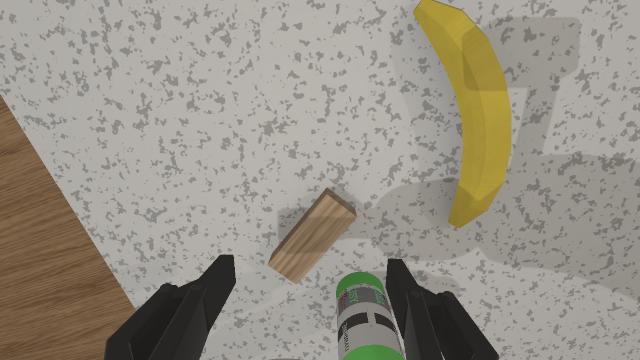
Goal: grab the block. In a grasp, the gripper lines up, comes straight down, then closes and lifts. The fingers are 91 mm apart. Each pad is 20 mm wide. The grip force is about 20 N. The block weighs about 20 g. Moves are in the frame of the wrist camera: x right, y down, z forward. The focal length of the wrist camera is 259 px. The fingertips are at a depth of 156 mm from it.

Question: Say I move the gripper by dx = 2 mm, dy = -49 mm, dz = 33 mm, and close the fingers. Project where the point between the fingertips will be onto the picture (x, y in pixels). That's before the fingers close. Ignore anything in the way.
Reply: (314, 188)

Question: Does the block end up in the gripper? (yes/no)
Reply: no

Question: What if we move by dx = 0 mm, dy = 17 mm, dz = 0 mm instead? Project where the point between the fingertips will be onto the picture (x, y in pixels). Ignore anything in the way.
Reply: (310, 300)

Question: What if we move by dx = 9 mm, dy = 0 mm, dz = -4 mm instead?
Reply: (324, 273)
